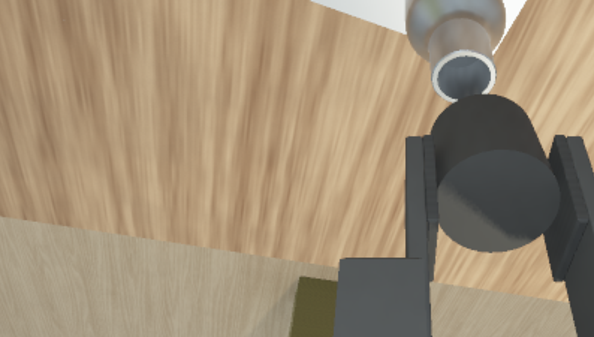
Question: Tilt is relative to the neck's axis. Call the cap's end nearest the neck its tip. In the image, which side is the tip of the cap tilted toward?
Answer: Left
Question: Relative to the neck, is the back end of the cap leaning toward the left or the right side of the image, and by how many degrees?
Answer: Toward the right side, 2 degrees
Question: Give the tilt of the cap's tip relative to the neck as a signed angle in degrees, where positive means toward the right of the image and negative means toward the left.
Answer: -2°
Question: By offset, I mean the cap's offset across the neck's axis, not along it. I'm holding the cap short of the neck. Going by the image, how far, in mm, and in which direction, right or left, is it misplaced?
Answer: 1.7 mm, right
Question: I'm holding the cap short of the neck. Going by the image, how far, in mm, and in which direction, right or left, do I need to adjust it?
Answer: 1.7 mm, left
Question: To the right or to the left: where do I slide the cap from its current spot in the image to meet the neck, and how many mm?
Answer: To the left, 1.7 mm
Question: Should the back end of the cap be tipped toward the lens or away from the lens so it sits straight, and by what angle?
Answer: Away from the lens, 13°
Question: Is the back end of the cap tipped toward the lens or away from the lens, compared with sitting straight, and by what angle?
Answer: Toward the lens, 13°
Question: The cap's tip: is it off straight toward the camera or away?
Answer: Away, by 13°.
